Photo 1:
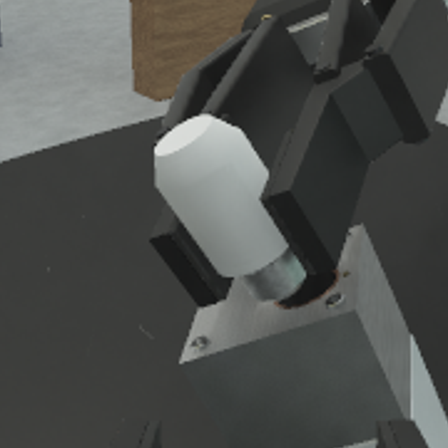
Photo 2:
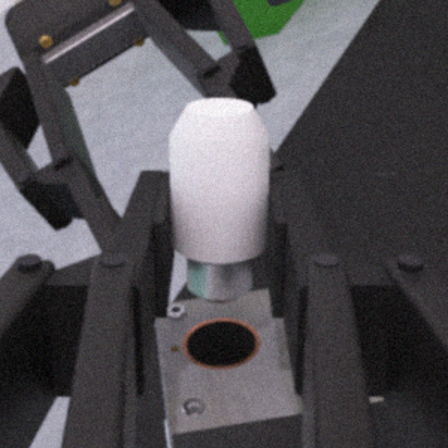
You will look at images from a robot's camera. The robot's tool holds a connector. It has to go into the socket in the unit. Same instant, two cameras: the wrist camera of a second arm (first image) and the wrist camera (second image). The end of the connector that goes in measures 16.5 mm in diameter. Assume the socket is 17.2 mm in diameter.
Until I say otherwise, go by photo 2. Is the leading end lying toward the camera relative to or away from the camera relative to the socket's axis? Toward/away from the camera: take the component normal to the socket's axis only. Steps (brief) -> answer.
Photo 2: leading end at (219, 291), socket at (221, 342)
Photo 1: leading end at (284, 285), socket at (306, 287)
Let g be the gap along the axis, d the offset away from photo 2's camera, and s the offset to the right in photo 2
s ≈ 0.4 mm
In photo 2 it looks 12.6 mm out along the axis: 0.77 g + 0.64 d = 12.6
In photo 1 it looks 2.7 mm out along the axis: 0.89 g - 0.41 d + 0.19 s = 2.7
Solving: g = 7.7 mm, d = 10.4 mm
Final answer: away

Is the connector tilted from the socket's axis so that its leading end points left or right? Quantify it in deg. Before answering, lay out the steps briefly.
Leading end at (219, 291)
30 mm back along its center line: (219, 180)
If it were straight, that would be at (212, 186)
The difference has a component of 7.1 px right
At about 4.24 px/mm, that's 7.1 / 4.24 = 1.7 mm
Its rear end leans asin(1.7 / 30) = 3° that way, so its leading end points left
Final answer: 3 deg left

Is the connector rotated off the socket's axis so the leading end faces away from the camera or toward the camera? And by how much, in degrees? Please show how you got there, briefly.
If it were straight, the connector would be seen about 54° from end-on
It's seen about 61° from end-on
Its rear end leans 61 - 54 = 7° away from the camera, so its leading end points toward the camera
Final answer: 7 deg toward
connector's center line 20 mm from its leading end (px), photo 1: (244, 226)
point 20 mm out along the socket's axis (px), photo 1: (275, 224)
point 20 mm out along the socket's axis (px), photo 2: (216, 275)
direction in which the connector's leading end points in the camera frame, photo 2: [0.00, 0.93, 0.36]
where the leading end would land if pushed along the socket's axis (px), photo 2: (221, 316)
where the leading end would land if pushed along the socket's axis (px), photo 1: (296, 309)

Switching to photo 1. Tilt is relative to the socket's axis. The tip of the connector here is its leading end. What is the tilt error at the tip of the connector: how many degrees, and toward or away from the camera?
5° away from the camera
